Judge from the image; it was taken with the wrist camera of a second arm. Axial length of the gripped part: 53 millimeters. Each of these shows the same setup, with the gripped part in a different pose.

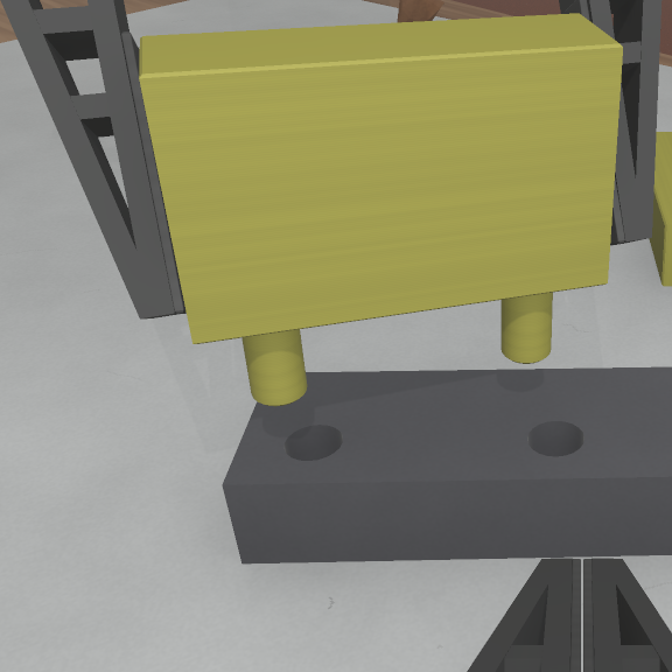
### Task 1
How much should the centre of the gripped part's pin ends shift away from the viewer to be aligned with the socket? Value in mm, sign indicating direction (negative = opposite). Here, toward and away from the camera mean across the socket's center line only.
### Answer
-3.4
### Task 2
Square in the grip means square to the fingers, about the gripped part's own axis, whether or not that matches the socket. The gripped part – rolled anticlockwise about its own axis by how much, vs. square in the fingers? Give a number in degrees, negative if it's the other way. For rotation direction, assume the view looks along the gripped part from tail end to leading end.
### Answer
1
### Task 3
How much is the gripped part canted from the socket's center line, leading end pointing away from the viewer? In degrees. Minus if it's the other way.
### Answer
1
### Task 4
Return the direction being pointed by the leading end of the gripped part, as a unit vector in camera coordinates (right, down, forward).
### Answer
[-0.04, 0.84, 0.54]
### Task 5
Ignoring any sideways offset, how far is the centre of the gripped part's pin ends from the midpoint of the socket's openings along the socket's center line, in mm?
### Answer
12.0 mm

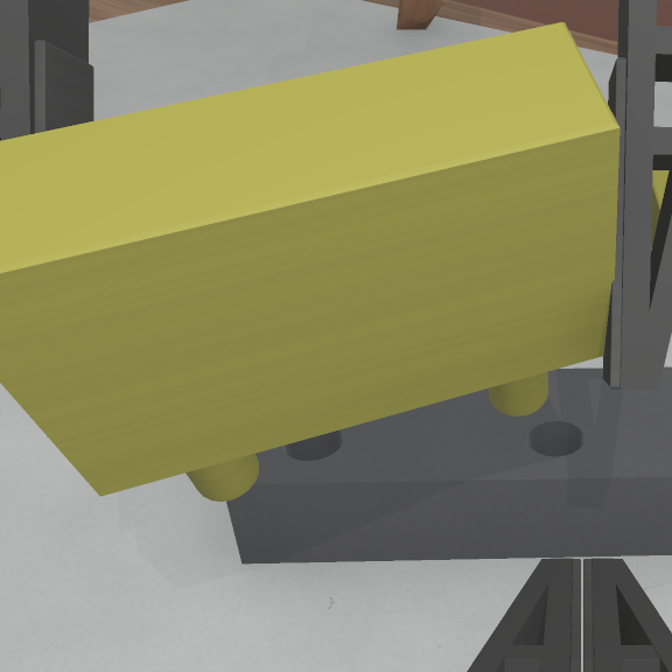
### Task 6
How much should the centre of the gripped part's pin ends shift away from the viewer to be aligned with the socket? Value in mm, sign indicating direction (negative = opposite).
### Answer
21.3
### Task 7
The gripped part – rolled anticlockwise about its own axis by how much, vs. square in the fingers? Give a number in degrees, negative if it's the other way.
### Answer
18
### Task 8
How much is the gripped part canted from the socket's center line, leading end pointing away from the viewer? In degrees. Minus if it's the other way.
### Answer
21
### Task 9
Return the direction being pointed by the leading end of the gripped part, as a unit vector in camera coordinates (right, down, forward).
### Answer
[0.00, 0.59, 0.81]
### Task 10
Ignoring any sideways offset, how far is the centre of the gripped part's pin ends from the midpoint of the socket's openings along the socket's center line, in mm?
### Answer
19.1 mm

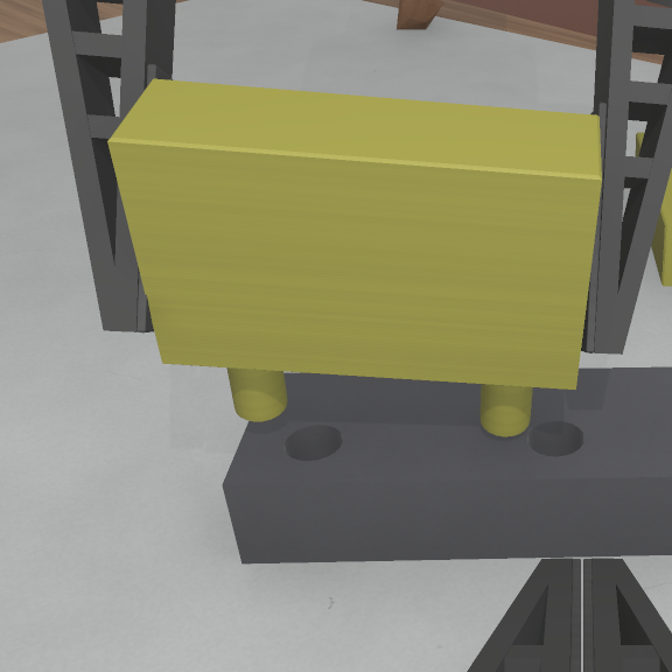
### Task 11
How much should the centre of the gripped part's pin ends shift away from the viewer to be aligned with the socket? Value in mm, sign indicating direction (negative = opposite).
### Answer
-4.1
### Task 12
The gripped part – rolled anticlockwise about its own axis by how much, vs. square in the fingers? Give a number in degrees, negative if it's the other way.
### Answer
-5
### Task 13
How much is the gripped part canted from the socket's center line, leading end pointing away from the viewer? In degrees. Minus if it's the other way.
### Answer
9
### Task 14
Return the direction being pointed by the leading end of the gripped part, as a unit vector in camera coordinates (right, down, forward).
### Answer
[-0.09, 0.76, 0.65]
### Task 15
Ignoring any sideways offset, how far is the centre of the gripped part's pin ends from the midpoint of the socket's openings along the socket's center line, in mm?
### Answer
3.7 mm

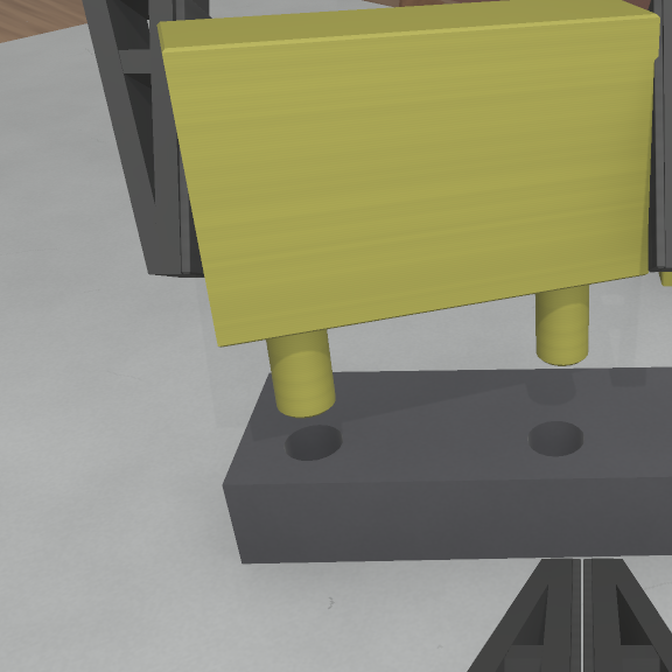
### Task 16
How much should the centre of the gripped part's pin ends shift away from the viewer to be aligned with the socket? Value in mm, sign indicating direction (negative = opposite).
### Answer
5.5
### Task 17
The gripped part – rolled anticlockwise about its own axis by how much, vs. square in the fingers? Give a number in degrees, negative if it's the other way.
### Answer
21
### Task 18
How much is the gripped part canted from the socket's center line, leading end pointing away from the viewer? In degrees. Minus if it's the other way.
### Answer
-4
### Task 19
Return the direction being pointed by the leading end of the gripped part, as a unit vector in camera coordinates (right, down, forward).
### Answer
[-0.01, 0.88, 0.48]
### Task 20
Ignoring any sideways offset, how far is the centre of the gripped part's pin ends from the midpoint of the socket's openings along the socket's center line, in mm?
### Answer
16.0 mm

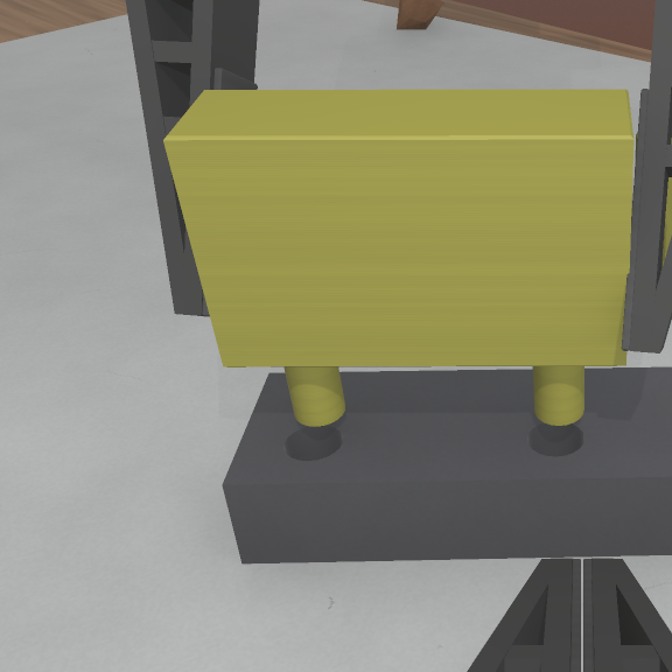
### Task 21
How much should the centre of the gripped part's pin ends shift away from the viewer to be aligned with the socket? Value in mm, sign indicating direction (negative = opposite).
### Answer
-3.8
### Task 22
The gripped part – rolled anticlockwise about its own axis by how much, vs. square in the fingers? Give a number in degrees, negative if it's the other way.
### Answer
9
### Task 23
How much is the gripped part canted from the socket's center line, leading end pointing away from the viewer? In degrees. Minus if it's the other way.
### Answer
3
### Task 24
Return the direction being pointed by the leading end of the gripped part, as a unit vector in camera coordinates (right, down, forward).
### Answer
[0.00, 0.81, 0.58]
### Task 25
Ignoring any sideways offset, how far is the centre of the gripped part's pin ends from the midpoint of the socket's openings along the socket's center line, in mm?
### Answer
2.7 mm
